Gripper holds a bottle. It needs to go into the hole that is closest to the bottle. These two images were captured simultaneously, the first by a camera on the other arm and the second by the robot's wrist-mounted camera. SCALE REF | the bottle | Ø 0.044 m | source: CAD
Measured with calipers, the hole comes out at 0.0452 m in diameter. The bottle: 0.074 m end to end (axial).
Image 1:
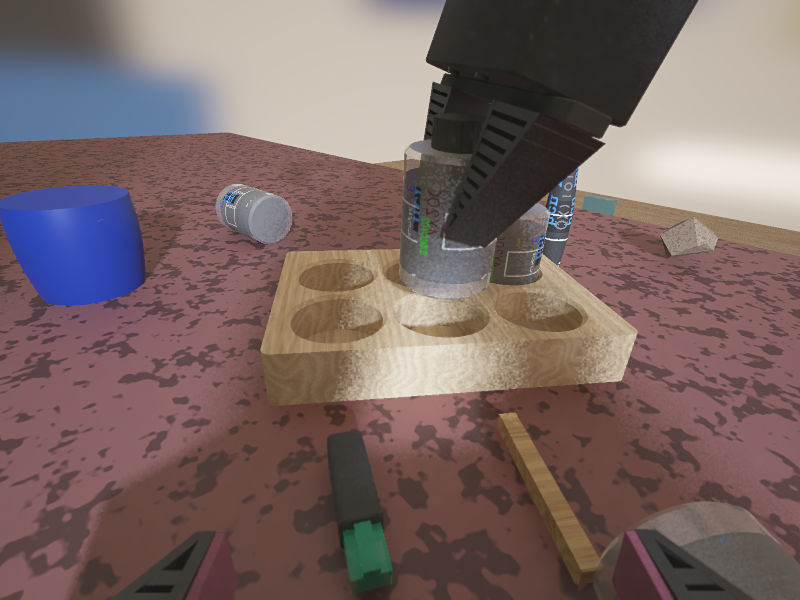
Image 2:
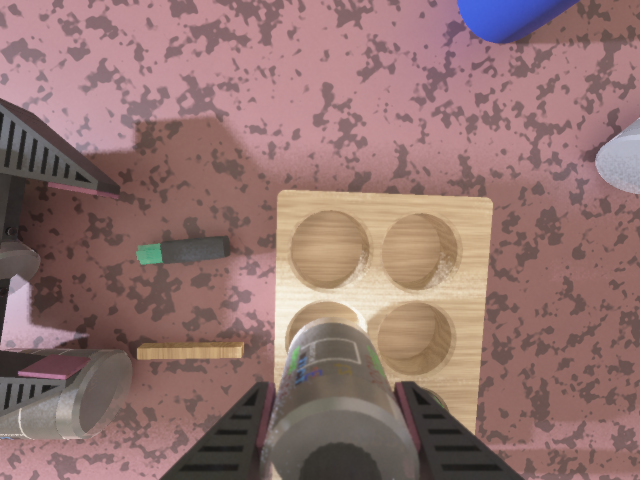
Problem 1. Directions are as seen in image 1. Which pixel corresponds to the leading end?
(443,279)

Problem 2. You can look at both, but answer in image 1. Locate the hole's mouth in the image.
(441,311)

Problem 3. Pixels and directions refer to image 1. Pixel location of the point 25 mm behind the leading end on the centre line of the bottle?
(448,231)

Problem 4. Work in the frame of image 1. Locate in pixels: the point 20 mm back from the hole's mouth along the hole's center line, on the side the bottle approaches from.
(444,275)

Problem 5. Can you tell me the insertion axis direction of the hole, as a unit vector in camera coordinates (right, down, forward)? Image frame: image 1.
[-0.03, 0.89, 0.45]

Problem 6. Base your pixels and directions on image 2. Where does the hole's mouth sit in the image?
(327,340)

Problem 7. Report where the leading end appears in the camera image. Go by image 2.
(331,357)

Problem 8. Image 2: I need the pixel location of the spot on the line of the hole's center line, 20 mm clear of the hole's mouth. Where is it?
(331,359)

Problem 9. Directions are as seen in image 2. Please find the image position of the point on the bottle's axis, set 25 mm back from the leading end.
(333,390)

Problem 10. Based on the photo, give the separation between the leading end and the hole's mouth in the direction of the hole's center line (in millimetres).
18.1

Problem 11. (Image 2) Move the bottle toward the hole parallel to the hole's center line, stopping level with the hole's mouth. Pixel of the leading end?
(328,340)

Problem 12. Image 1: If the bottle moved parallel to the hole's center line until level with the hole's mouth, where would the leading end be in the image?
(440,311)

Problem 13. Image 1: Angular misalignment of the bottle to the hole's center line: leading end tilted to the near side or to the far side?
Far side

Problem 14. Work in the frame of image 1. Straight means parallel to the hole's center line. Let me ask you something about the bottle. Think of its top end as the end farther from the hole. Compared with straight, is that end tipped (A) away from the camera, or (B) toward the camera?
B

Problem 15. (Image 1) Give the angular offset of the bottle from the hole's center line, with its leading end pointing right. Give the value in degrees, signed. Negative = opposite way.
-1

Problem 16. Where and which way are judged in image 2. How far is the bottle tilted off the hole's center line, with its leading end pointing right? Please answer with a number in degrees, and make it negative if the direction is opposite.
4
